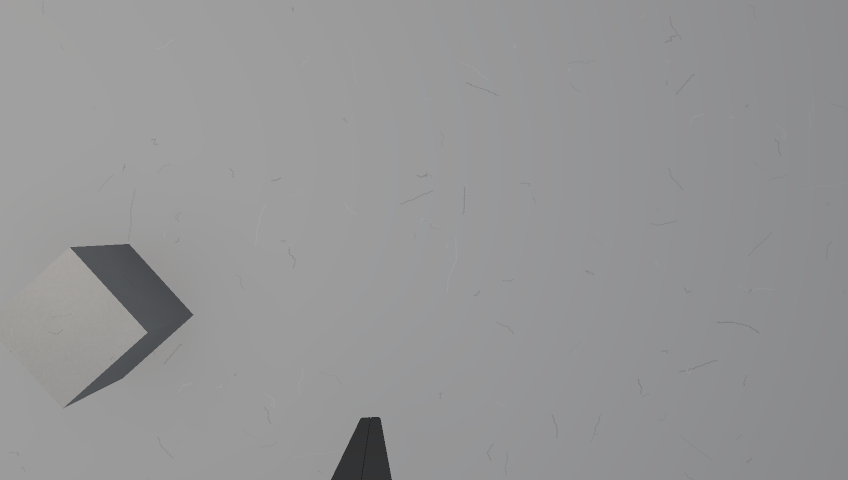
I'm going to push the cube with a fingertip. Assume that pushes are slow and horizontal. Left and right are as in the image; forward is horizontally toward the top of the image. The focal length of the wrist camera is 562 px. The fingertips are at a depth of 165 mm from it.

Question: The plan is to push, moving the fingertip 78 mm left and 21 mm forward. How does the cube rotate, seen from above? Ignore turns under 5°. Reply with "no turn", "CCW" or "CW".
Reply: CW
